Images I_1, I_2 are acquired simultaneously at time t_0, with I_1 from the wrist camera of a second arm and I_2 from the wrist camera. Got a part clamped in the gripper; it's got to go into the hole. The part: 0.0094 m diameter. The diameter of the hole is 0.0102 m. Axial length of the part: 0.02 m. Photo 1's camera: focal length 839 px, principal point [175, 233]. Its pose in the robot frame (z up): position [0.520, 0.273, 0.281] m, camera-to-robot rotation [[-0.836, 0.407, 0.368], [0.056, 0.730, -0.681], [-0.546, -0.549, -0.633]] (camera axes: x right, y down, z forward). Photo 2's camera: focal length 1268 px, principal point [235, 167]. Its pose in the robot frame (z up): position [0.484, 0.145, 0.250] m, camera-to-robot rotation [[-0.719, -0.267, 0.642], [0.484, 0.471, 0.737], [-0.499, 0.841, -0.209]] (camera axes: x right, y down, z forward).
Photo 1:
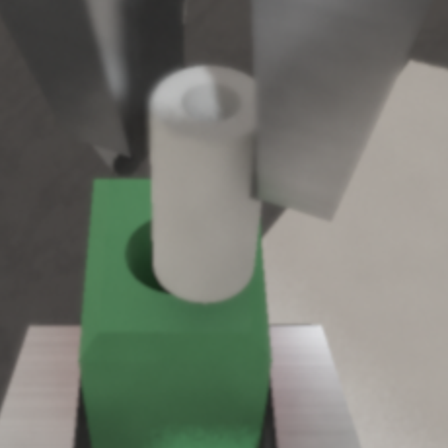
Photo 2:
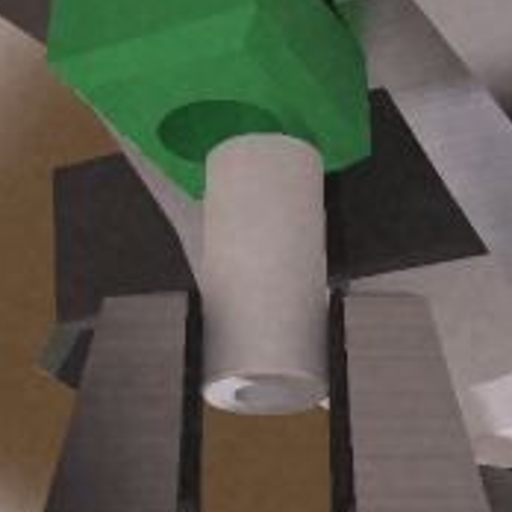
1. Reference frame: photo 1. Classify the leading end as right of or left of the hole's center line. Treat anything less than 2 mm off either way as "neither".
Right
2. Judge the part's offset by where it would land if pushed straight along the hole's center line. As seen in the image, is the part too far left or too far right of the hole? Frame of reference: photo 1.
Too far right
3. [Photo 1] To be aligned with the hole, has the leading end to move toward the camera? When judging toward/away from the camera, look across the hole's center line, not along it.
No
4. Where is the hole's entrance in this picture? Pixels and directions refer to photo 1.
[176, 252]
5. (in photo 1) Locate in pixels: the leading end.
[203, 262]
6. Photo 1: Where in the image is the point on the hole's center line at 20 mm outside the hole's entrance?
[176, 94]
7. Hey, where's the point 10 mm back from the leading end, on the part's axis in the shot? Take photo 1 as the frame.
[207, 188]
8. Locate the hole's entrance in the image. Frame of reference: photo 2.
[220, 133]
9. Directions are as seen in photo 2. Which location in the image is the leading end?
[264, 163]
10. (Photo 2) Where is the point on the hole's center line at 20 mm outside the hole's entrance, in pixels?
[217, 369]
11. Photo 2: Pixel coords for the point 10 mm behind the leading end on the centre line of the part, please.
[264, 276]
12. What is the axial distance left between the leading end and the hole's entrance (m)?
0.0020
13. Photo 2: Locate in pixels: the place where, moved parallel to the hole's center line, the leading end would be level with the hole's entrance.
[264, 142]
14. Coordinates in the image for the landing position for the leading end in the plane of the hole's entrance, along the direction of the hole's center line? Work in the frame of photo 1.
[203, 275]
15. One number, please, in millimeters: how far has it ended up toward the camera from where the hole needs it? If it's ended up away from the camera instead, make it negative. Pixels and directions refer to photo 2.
-1.4 mm
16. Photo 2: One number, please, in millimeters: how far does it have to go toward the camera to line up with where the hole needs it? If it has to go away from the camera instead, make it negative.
+1.4 mm
